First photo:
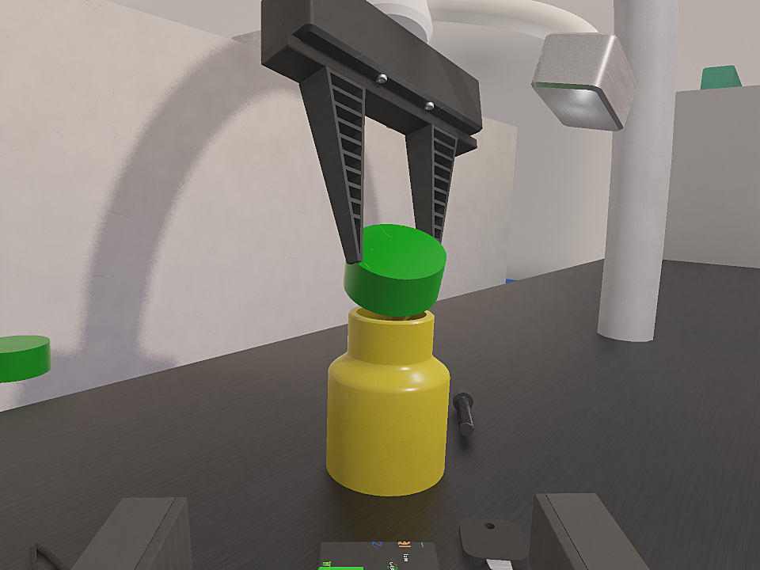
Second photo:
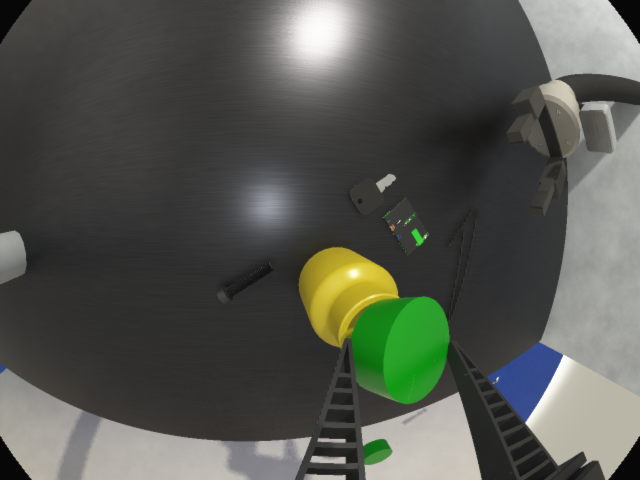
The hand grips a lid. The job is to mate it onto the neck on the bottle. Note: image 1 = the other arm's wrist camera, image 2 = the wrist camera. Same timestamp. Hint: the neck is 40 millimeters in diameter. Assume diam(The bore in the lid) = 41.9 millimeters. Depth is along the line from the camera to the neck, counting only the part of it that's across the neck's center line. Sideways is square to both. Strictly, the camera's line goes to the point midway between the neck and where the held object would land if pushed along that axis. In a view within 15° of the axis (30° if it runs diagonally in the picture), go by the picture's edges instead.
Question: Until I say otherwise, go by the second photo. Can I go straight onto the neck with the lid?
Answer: Not yet. Tilt the lid's tail end 27° left and 5° to the far side, pivoting on its leading end. Move the lid 1.2 mm right. Then slide it straight on.
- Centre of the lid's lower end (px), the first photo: (390, 286)
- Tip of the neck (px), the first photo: (391, 312)
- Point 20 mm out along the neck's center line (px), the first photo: (393, 270)
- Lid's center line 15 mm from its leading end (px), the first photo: (395, 259)
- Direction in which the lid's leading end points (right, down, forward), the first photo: [-0.12, 0.80, 0.59]
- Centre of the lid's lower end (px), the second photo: (386, 345)
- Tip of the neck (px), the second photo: (377, 330)
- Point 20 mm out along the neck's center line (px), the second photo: (396, 352)
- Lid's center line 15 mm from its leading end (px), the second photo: (412, 349)
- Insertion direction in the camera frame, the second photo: [-0.22, -0.15, 0.96]
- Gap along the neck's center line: 12.3 mm
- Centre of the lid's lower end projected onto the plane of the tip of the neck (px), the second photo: (375, 333)
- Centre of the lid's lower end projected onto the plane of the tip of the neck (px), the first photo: (389, 312)
